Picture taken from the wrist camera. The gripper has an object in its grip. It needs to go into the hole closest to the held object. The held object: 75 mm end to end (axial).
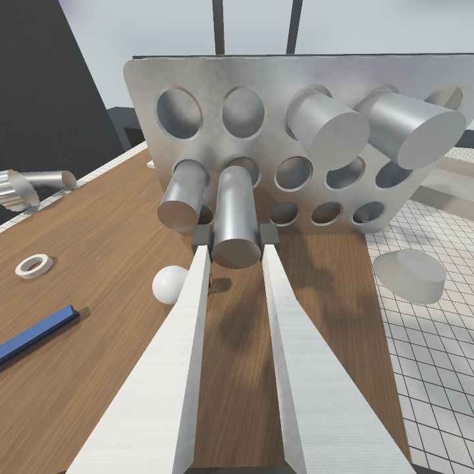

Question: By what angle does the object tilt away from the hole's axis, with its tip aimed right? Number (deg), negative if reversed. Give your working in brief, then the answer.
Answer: Tip at (235, 181)
50 mm back along its center line: (235, 222)
If it were straight, that would be at (235, 222)
The difference has a component of 0.0 px right
At about 1.62 px/mm, that's 0.0 / 1.62 = 0.0 mm
Its tail end leans asin(0.0 / 50) = 0° that way
Final answer: 0
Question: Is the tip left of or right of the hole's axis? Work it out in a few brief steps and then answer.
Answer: Tip at (235, 181), hole at (242, 175)
Gap along the axis ≈ 9.3 mm
Pushed straight in, it lands at (235, 175)
Its miss has a component of 7.2 px left
Scale that way ≈ 1.18 px/mm
Offset = 7.2 / 1.18 = 6.1 mm
Final answer: Left
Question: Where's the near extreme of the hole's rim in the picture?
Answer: (241, 158)
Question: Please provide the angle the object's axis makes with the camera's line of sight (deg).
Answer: 30
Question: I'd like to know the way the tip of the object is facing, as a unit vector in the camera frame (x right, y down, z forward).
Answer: [-0.01, -0.73, 0.69]
